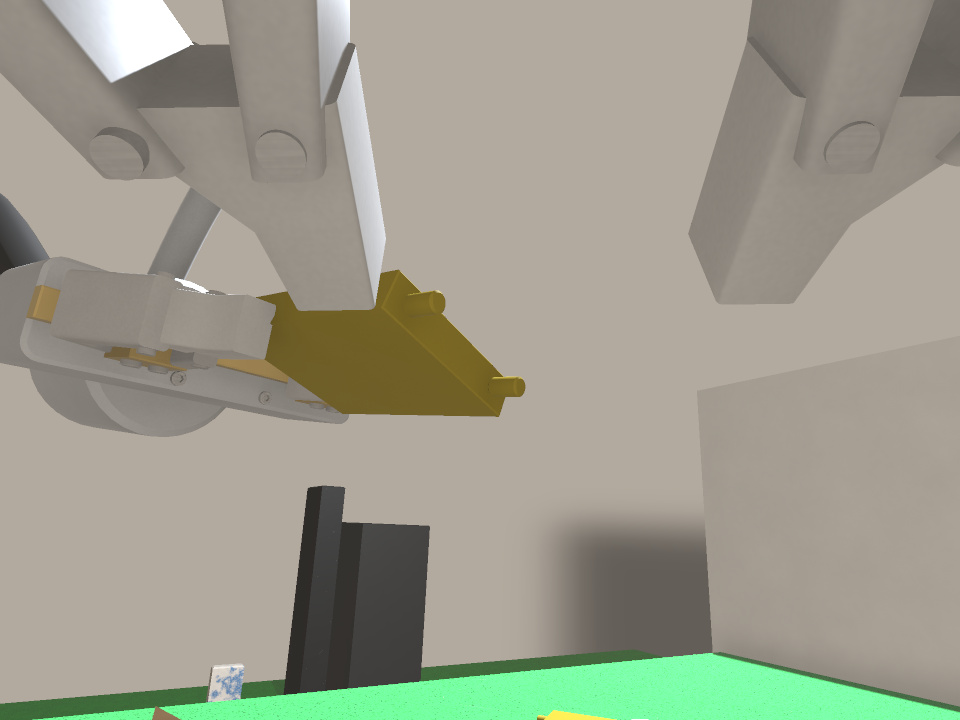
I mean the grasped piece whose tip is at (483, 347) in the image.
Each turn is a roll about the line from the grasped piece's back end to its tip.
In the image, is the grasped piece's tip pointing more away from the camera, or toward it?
Toward
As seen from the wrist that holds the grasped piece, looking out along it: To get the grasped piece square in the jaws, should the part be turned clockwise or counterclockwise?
Clockwise
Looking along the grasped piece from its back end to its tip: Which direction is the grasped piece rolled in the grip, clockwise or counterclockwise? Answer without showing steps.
Counterclockwise
